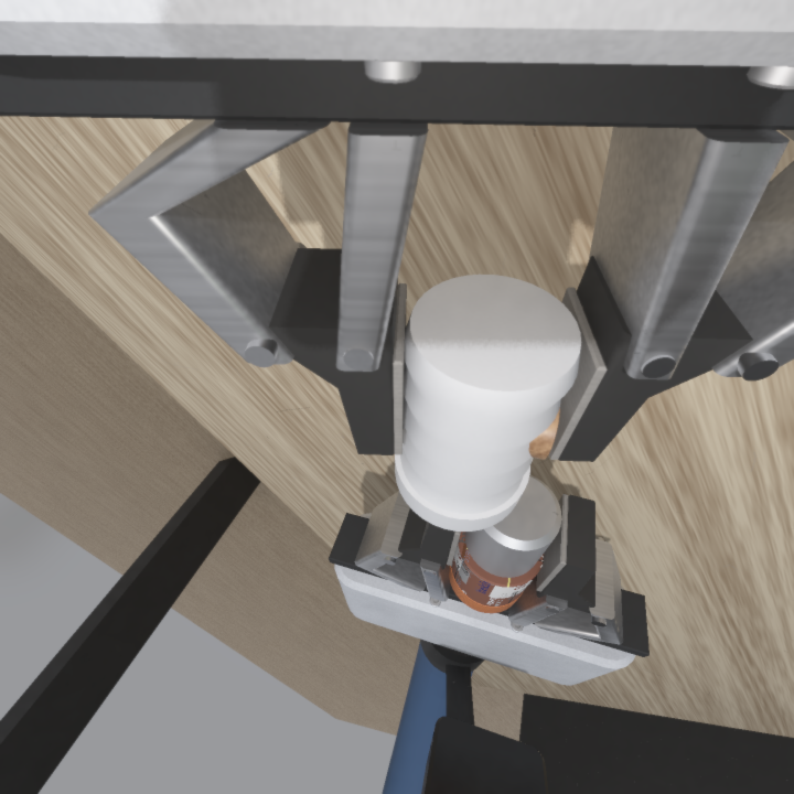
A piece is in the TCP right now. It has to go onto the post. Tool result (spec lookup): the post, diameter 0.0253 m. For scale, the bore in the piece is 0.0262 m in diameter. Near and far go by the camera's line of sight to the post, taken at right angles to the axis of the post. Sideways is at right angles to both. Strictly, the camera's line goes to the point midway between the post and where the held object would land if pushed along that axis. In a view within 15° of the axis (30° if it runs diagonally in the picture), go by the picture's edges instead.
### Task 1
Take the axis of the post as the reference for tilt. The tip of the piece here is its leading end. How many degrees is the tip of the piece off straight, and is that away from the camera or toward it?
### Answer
2°, away from the camera
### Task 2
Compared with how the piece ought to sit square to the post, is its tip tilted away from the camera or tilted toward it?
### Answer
Away from the camera
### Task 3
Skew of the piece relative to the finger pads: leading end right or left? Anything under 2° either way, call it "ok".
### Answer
ok
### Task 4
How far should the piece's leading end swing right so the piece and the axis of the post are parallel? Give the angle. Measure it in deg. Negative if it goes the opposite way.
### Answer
+1
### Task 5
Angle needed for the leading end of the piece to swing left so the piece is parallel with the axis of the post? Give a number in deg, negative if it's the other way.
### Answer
-1
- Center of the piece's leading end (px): (458, 469)
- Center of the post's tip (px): (519, 504)
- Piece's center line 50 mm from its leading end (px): (492, 335)
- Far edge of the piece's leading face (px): (478, 422)
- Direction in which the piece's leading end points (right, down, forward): [-0.01, 0.61, 0.79]
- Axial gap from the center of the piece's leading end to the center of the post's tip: 13.0 mm
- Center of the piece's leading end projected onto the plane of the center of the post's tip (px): (453, 491)
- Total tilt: 2°
